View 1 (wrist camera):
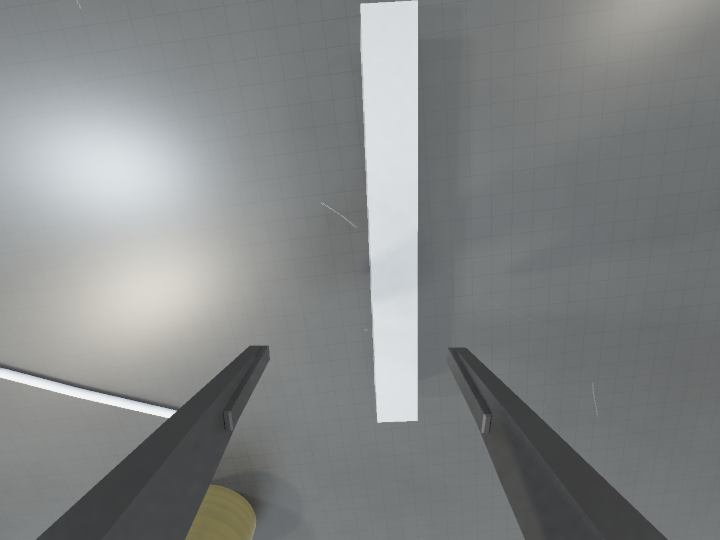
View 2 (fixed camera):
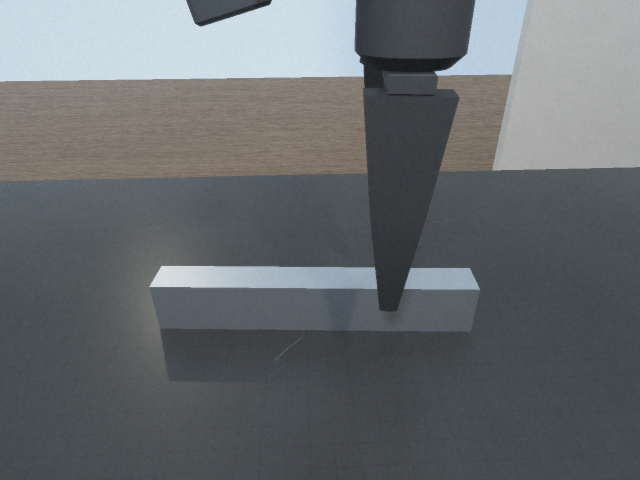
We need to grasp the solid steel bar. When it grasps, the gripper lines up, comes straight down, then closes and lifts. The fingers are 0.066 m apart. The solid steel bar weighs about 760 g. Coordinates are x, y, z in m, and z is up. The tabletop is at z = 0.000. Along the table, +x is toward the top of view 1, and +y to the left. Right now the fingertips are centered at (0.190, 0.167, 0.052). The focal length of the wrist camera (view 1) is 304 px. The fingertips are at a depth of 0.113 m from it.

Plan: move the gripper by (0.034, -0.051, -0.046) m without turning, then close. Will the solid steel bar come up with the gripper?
No
